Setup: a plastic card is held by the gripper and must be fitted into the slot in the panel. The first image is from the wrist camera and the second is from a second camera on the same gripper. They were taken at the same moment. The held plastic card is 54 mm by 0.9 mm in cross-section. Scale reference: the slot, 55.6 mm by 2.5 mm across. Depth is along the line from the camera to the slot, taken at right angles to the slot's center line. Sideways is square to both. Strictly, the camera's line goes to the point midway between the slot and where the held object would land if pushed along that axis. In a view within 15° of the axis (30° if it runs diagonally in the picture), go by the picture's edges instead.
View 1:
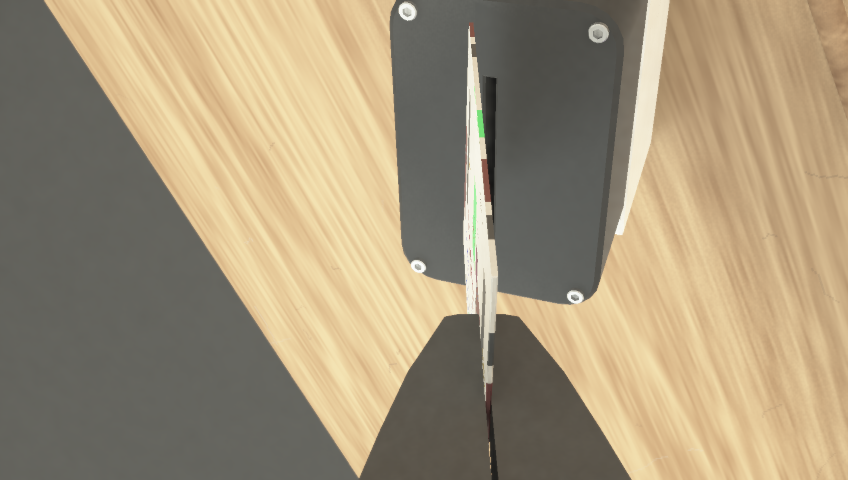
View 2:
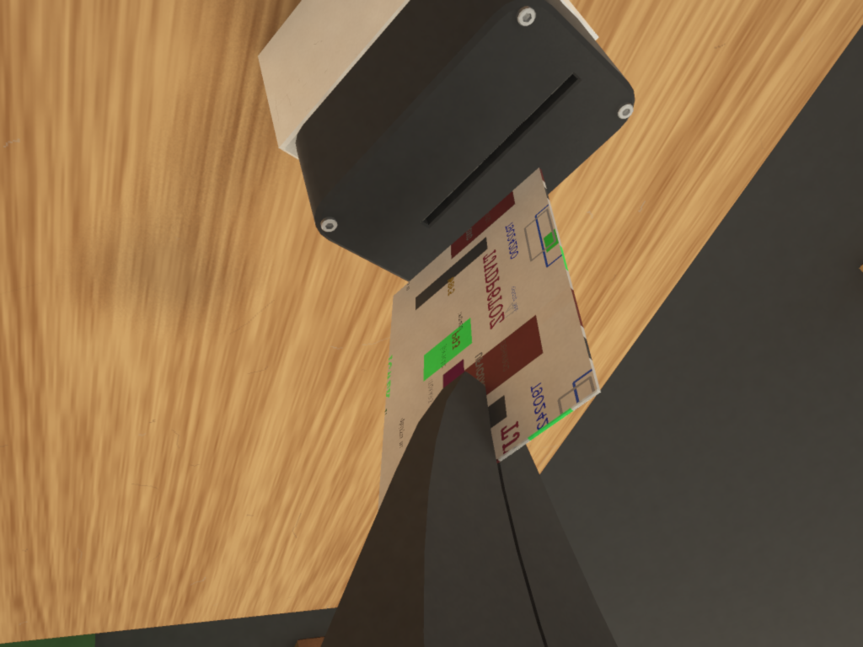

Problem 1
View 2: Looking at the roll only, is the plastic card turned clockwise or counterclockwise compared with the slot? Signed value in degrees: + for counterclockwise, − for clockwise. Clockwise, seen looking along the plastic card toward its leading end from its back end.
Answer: -1

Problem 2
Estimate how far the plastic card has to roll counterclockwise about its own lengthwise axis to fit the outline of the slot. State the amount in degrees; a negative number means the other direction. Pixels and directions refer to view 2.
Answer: 1

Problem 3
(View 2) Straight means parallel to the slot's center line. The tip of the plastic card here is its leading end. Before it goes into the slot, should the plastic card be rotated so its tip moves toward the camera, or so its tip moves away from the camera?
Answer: It should be rotated so its tip moves toward the camera.

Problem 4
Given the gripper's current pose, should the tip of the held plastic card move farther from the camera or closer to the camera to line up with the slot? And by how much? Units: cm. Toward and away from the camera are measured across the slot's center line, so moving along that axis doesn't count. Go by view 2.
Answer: 0.89 cm closer

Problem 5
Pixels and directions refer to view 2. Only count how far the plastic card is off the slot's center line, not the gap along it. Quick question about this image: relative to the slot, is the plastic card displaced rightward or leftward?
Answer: It's displaced leftward.

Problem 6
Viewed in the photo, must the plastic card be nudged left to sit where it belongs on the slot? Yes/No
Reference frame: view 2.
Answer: No
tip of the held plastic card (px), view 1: (467,137)
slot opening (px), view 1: (488,181)
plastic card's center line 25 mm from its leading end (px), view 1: (472,197)
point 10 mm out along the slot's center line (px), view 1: (477,203)
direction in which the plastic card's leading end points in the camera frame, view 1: [0.00, -0.58, 0.81]
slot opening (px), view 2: (497,155)
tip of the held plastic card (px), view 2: (463,235)
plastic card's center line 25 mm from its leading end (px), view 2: (466,287)
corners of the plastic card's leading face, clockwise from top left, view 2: (396,292), (534,170), (537,173), (398,294)
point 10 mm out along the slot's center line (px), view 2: (509,177)
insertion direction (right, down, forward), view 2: [-0.26, -0.72, 0.65]
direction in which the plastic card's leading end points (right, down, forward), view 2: [0.00, -0.58, 0.81]
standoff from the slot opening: 1.25 cm
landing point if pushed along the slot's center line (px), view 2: (450,206)
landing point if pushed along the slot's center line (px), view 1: (483,110)
